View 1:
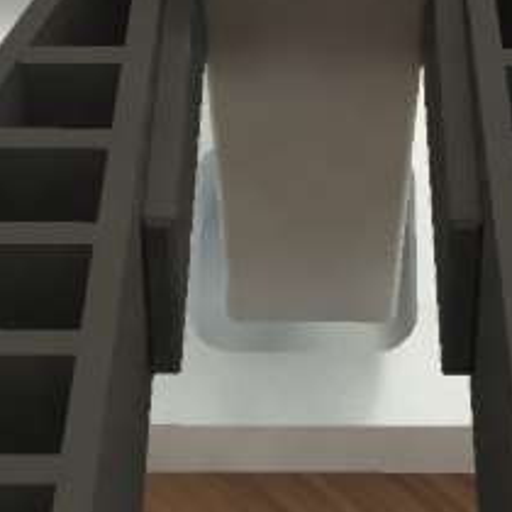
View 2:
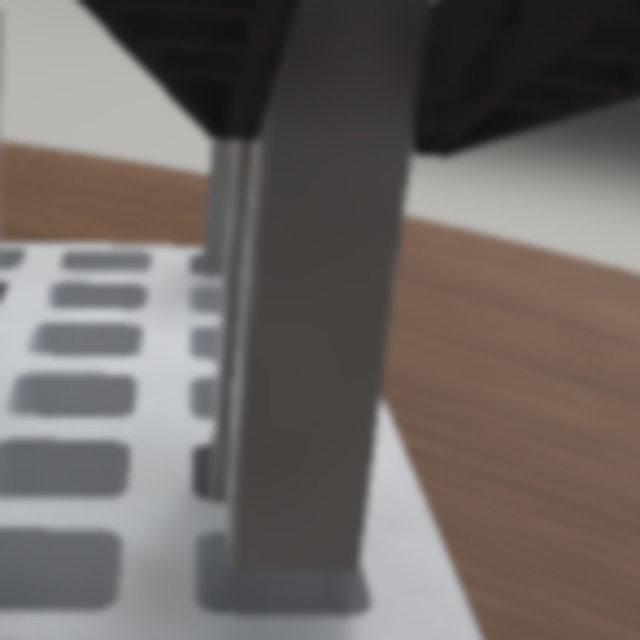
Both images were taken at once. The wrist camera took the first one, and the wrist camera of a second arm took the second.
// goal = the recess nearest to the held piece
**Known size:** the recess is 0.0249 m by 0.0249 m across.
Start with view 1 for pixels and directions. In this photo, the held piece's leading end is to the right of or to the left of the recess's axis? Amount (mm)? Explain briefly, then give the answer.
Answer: Lower end at (312, 243), recess at (304, 244)
Gap along the axis ≈ 6.4 mm
Pushed straight in, it lands at (312, 265)
Its miss has a component of 7.9 px right
Scale that way ≈ 9.04 px/mm
Offset = 7.9 / 9.04 = 0.9 mm
Answer: 0.9 mm right

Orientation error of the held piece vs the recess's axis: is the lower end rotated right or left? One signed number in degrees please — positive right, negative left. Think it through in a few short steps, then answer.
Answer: Lower end at (312, 243)
50 mm back along its center line: (313, 28)
If it were straight, that would be at (314, 28)
The difference has a component of 0.3 px left
At about 11.4 px/mm, that's 0.3 / 11.4 = 0.0 mm
Its top leans asin(0.0 / 50) = 0° that way
Answer: 0

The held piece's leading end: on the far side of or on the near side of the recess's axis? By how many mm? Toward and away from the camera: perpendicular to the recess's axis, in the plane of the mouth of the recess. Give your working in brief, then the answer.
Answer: View 1: lower end at (312, 243), recess at (304, 244)
View 2: lower end at (290, 540), recess at (279, 572)
Let g be the gap along the axis, d the offset away from view 1's camera, and s the offset to the right in view 1
s ≈ 0.9 mm
In view 1 it looks 0.1 mm out along the axis: 0.37 g + 0.93 d = 0.1
In view 2 it looks 4.5 mm out along the axis: 0.88 g + 0.47 d + 0.06 s = 4.5
Solving: g = 6.3 mm, d = -2.4 mm
Answer: 2.4 mm to the near side

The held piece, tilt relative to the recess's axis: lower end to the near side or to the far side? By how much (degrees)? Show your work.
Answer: If it were straight, the held piece would be seen about 22° from end-on
It's seen about 22° from end-on
Its top leans 22 - 22 = 0°
Answer: 0°

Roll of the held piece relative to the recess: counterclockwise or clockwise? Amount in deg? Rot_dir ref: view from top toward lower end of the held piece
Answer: 0°
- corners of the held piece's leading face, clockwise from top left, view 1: (231, 166), (394, 167), (396, 322), (227, 322)
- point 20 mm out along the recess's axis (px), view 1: (304, 171)
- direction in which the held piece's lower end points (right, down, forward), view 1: [-0.02, 0.50, 0.87]
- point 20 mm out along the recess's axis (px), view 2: (290, 444)
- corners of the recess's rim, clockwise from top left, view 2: (192, 530), (353, 535), (376, 617), (194, 614)
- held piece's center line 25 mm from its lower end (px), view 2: (306, 372)
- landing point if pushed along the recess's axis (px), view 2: (287, 580)

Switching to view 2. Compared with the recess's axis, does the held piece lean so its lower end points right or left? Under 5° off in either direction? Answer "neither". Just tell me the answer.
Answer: neither

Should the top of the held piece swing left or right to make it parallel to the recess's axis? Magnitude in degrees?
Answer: 0°

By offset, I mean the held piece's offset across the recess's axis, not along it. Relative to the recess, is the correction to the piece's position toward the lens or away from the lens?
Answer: Away from the lens

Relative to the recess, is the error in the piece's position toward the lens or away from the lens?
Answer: Toward the lens
